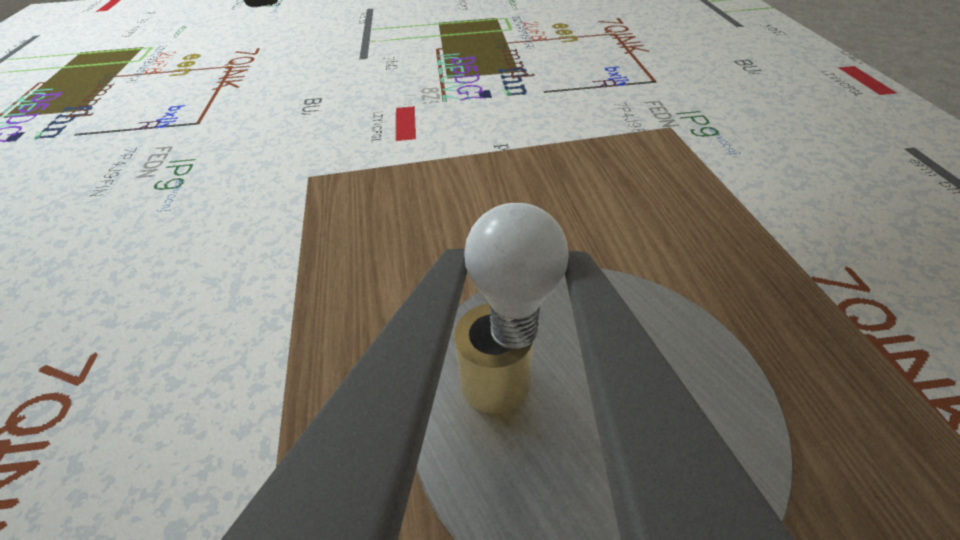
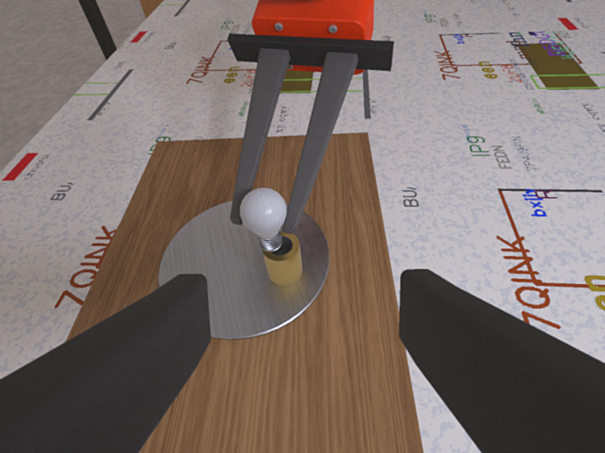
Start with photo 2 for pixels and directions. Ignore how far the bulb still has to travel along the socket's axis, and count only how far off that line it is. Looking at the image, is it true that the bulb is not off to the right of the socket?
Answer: Yes

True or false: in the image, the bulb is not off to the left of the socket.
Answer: False

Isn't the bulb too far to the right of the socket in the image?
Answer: No

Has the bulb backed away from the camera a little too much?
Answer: Yes

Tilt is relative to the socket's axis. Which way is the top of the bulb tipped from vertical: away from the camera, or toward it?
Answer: toward
